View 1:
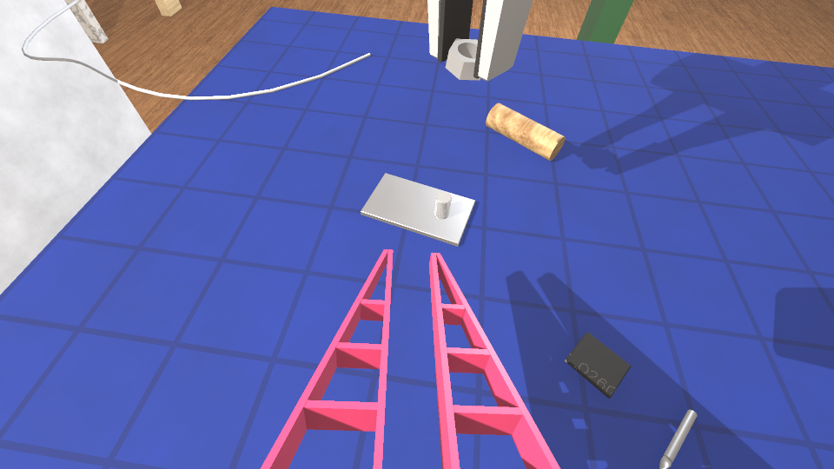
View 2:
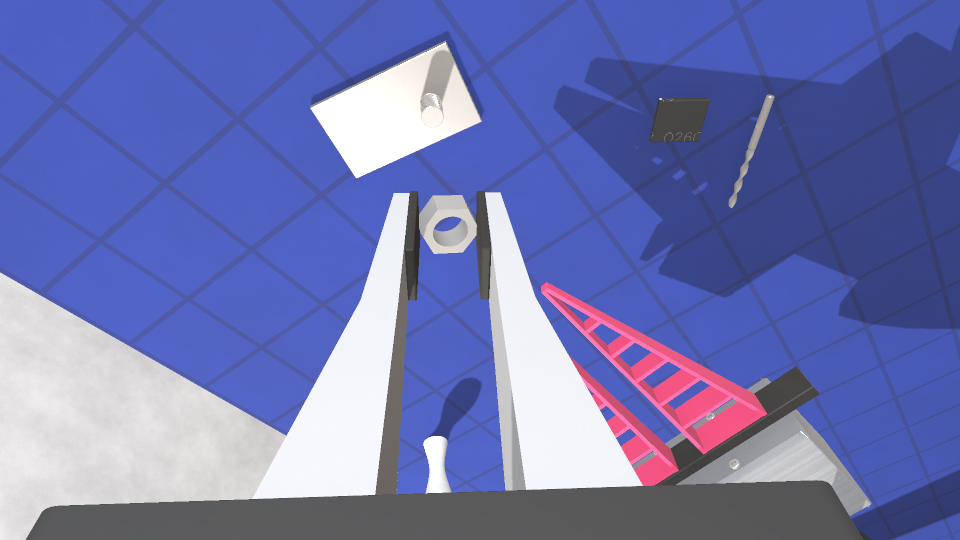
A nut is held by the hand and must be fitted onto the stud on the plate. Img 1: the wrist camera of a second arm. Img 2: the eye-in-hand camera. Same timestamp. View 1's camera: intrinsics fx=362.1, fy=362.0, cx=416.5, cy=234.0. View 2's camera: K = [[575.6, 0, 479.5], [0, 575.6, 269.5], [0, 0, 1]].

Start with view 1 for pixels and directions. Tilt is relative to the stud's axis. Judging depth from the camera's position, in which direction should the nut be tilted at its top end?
Away from the camera's position
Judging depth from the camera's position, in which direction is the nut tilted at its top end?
Toward the camera's position
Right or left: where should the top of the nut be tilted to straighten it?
left
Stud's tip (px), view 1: [443, 197]
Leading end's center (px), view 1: [465, 68]
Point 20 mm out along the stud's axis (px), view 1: [447, 173]
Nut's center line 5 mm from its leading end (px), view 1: [468, 58]
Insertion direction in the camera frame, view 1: [-0.04, 0.60, 0.80]
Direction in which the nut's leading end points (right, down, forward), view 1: [-0.13, 0.51, 0.85]
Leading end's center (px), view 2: [445, 216]
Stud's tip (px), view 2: [432, 117]
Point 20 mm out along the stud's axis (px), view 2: [434, 137]
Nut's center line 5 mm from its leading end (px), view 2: [448, 225]
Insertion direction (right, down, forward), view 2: [-0.11, -0.61, 0.79]
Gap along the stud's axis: 81.3 mm
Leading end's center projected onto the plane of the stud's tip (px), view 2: [433, 114]
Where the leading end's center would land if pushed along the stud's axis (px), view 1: [445, 196]
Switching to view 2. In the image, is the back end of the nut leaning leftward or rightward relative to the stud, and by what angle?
Rightward, 8°
